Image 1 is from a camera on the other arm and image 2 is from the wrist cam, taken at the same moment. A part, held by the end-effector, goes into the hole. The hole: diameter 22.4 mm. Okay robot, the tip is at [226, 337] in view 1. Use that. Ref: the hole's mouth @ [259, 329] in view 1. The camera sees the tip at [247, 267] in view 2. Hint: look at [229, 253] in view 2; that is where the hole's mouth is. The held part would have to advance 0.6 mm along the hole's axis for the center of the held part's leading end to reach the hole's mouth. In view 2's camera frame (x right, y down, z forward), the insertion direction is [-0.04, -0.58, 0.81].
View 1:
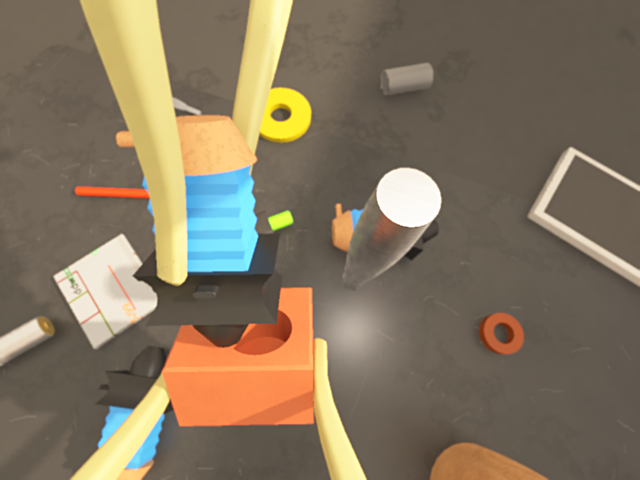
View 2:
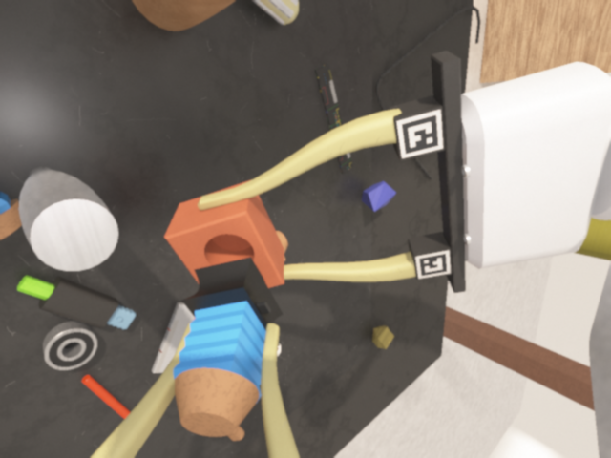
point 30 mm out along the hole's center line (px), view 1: [250, 254]
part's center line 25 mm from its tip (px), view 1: [217, 271]
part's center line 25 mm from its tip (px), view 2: [236, 311]
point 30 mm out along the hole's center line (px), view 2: [219, 304]
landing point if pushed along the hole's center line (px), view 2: [247, 267]
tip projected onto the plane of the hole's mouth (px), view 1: [226, 338]
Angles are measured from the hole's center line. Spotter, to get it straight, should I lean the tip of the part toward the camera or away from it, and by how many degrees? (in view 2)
Away from the camera, 3°
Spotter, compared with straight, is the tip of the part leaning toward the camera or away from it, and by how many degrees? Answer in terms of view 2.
Toward the camera, 3°
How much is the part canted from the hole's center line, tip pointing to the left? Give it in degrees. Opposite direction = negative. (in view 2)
-5
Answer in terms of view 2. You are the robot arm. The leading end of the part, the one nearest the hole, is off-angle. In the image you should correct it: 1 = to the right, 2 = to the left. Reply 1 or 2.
2
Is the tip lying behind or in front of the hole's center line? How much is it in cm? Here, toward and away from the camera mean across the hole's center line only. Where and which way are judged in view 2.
0.6 cm behind
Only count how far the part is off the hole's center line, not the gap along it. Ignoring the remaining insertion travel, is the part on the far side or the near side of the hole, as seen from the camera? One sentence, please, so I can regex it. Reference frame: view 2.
It is on the far side.
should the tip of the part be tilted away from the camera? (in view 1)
yes
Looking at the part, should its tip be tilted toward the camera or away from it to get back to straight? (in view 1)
away
